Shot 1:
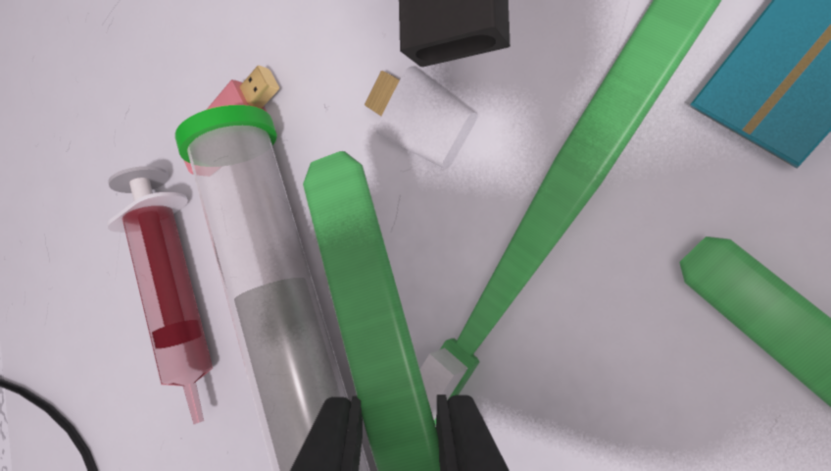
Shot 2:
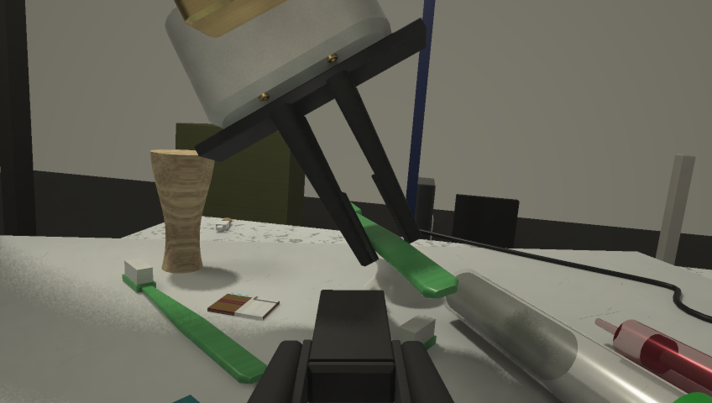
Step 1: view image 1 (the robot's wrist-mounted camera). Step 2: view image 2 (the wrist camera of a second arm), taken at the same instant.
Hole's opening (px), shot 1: (454, 48)
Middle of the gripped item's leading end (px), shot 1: (327, 158)
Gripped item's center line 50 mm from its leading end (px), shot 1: (390, 389)
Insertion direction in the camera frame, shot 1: [-0.03, -1.00, 0.08]
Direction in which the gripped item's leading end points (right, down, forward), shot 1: [-0.28, -0.95, 0.17]
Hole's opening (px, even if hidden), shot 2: (352, 304)
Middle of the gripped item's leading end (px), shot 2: (446, 292)
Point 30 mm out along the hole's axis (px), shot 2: (352, 267)
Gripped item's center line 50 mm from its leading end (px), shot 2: (394, 249)
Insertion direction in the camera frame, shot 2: [0.02, 0.22, -0.98]
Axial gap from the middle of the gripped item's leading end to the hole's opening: 16.0 mm
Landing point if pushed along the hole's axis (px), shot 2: (456, 314)
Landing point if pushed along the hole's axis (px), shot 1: (327, 85)
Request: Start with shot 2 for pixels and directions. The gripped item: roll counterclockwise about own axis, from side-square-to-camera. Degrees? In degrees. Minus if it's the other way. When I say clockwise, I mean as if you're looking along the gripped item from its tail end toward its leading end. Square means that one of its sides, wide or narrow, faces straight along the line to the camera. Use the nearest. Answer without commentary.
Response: 36
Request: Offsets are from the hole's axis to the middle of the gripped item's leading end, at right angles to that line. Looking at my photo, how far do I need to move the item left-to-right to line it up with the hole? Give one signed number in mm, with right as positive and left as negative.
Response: -29.8 mm
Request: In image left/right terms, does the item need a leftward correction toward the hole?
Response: Yes
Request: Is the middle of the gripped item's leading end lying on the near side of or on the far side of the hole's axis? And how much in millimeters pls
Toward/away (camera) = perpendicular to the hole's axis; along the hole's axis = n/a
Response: Far side, 10.7 mm
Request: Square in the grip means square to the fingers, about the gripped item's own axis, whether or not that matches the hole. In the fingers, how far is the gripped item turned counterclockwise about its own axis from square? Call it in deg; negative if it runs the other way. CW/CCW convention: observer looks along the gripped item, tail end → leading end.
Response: 17
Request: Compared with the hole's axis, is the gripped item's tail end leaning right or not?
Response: No
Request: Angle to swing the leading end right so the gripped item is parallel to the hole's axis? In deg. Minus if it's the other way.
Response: -15
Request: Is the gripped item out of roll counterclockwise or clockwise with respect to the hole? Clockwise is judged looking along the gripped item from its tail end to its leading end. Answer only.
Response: Clockwise
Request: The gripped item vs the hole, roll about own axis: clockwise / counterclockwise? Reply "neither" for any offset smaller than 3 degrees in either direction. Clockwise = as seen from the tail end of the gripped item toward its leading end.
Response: Clockwise
